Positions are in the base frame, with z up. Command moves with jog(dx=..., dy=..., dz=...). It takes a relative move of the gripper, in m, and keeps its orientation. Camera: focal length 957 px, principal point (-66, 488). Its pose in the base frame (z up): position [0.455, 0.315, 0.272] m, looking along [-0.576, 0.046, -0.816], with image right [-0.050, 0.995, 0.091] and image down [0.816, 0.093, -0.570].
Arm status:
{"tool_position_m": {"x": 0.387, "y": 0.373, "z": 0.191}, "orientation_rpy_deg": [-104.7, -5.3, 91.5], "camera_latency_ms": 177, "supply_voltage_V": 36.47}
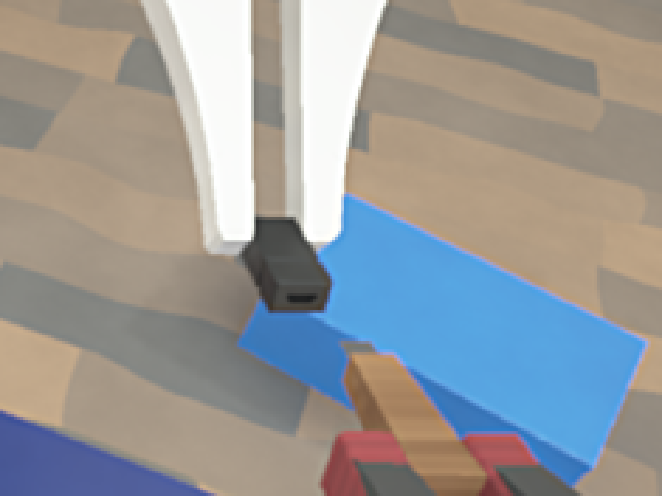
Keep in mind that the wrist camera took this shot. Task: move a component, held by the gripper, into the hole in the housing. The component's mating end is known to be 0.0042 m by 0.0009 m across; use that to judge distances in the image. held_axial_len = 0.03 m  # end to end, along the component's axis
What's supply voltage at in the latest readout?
36.47 V
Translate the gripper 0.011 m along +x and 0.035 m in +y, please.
jog(dx=0.011, dy=0.035, dz=0.000)
